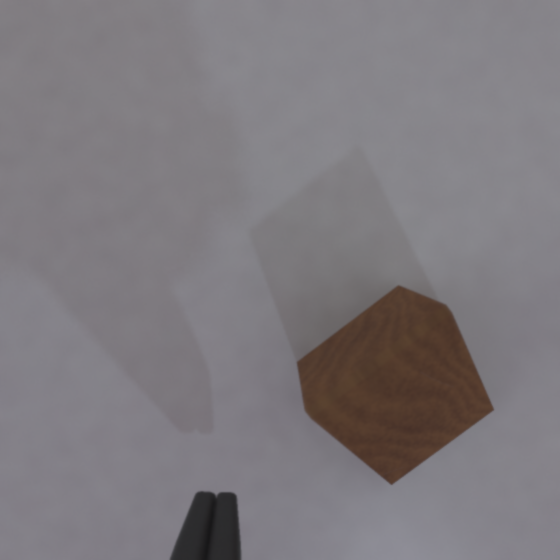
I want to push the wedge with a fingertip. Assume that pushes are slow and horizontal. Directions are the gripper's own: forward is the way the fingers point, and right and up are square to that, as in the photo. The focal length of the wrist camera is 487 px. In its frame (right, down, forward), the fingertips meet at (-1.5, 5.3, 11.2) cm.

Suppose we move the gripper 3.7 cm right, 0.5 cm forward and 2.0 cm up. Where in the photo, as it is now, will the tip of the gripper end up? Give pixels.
(383, 429)

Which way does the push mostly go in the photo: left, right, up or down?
right

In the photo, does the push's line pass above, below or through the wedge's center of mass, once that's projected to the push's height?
Below it

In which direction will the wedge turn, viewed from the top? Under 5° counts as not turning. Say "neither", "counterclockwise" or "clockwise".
counterclockwise
